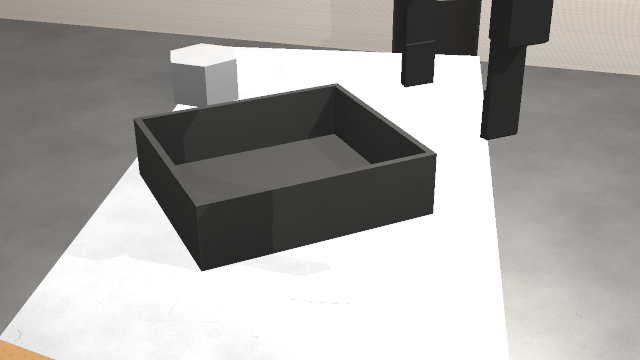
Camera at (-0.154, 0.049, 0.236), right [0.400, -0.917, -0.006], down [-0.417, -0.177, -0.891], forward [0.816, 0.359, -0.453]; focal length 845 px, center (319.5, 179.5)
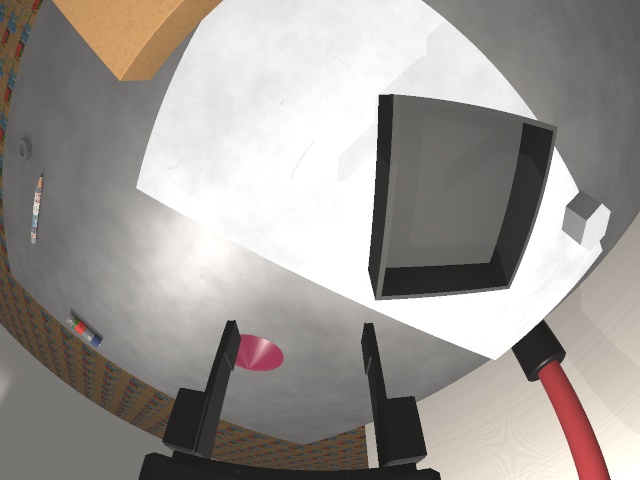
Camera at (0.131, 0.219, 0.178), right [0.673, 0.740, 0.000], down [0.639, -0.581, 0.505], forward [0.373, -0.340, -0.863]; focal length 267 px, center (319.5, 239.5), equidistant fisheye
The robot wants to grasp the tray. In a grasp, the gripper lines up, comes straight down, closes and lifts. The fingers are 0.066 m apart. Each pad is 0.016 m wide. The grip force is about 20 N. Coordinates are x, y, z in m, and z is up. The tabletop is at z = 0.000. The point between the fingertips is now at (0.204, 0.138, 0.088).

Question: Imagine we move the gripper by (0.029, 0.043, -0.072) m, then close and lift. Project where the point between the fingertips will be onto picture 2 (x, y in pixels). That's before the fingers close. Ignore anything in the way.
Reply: (376, 247)

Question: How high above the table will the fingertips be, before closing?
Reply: 0.016 m

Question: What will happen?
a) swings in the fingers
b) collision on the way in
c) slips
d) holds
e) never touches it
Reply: d

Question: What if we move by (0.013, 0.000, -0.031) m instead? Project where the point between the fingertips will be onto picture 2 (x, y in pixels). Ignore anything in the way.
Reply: (316, 304)
